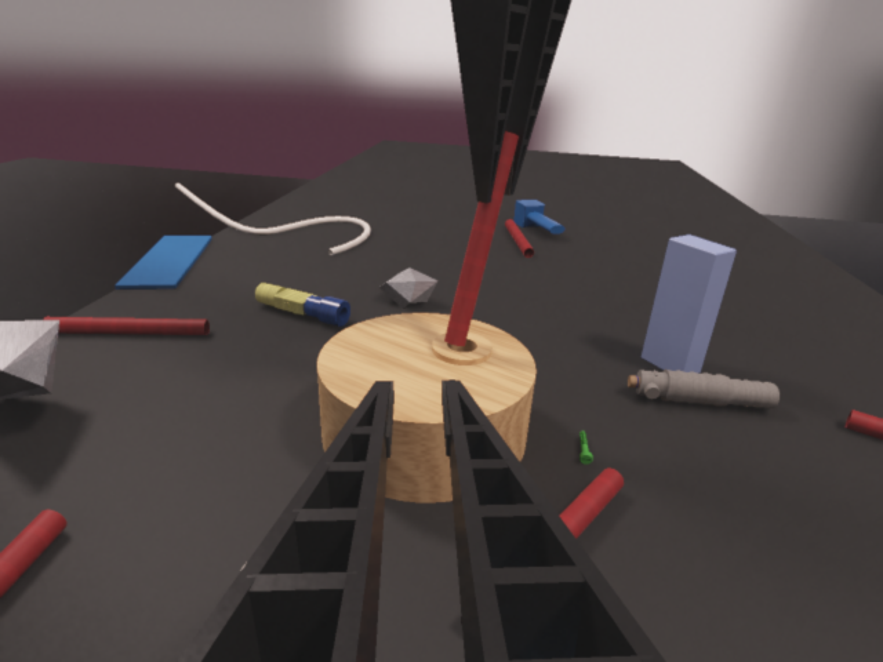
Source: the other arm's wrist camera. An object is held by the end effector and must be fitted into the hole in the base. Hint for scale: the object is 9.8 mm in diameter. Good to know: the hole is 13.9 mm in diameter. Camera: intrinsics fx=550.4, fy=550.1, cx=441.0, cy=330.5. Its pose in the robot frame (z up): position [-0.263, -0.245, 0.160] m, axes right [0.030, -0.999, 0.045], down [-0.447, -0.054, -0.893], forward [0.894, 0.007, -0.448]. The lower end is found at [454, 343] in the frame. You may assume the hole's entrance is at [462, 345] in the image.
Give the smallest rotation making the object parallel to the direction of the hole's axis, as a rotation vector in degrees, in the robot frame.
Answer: [-11, -16, 0]
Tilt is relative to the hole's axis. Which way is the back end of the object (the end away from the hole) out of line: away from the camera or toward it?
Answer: Away from the camera
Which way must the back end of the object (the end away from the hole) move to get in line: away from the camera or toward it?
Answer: Toward it
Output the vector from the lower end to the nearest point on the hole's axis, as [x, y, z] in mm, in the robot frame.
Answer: [1.8, -3.6, 0.0]
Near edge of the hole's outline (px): [461, 352]
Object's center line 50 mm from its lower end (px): [481, 234]
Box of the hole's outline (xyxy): [447, 338, 477, 352]
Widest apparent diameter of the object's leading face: 21 px
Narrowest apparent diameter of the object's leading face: 4 px
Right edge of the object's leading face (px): [464, 345]
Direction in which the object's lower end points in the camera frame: [-0.24, 0.95, 0.19]
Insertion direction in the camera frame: [-0.05, 0.89, 0.45]
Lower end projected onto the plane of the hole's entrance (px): [454, 346]
